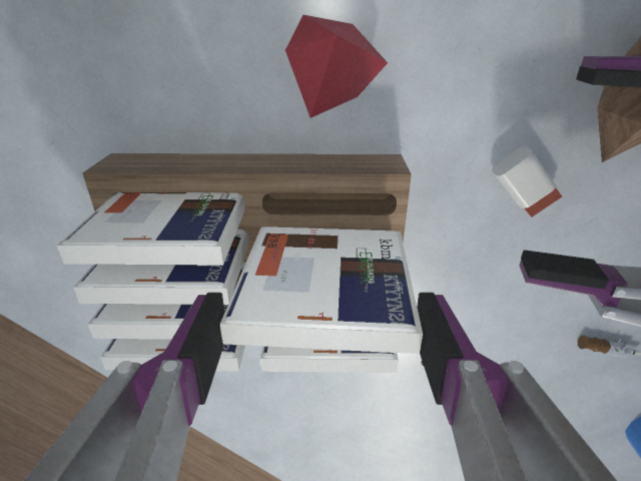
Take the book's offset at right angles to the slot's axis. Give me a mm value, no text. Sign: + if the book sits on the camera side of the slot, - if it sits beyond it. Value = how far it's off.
-10.7
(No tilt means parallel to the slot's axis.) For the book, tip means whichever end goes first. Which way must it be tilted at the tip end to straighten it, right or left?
left
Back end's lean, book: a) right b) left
b
